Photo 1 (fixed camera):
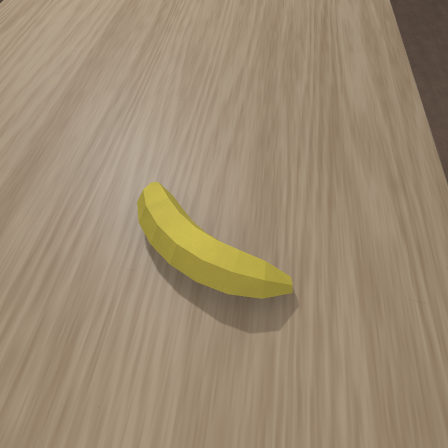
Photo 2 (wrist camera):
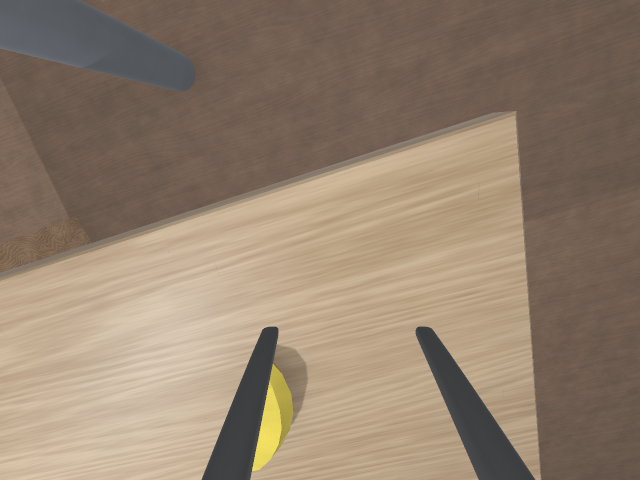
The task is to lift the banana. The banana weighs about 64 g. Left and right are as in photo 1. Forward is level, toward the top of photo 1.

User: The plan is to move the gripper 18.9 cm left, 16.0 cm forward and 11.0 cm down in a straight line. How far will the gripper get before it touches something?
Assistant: About 19.8 cm
